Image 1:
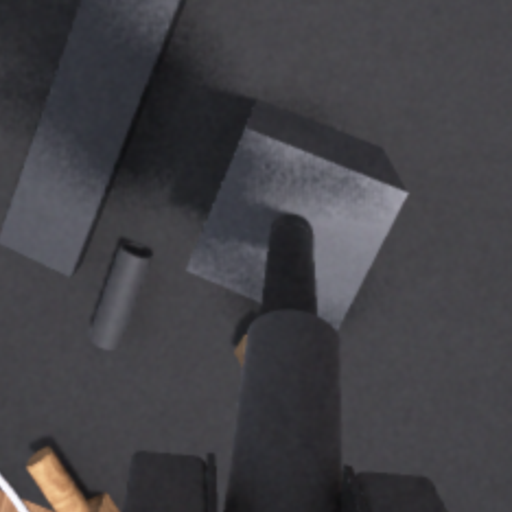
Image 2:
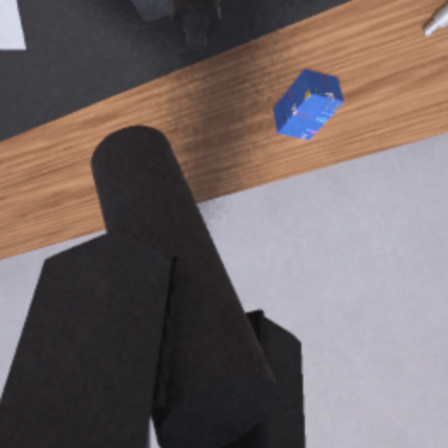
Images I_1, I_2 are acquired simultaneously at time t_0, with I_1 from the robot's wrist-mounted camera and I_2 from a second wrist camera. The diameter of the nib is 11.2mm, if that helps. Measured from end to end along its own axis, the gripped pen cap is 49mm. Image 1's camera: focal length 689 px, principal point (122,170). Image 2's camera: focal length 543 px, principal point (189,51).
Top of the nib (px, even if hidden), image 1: (286,379)
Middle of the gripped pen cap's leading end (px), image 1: (293,340)
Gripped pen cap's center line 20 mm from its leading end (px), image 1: (286,442)
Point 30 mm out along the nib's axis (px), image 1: (284,474)
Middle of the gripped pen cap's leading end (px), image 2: (131,157)
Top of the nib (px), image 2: (197,45)
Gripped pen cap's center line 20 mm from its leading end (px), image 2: (158,235)
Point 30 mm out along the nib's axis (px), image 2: (203,174)
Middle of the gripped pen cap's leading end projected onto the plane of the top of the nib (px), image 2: (135,85)
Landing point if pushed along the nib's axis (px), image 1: (293,297)
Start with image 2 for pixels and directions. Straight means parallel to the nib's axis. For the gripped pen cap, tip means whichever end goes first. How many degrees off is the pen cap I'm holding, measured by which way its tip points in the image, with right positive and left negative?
-16°
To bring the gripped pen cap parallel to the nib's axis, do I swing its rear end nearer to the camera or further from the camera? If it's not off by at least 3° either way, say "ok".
Further
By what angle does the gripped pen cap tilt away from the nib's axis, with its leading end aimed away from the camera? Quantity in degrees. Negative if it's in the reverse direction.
+15
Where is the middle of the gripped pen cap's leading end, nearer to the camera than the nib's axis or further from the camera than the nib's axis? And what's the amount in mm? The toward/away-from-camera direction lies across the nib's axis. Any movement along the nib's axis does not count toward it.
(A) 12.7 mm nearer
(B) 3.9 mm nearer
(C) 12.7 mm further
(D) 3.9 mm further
C
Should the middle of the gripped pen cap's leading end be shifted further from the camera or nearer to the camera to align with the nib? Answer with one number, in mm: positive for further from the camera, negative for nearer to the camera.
-12.7
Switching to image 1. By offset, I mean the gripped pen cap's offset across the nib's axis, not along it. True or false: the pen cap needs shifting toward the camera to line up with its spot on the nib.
False
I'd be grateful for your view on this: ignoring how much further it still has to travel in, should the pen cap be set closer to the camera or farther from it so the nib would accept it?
farther
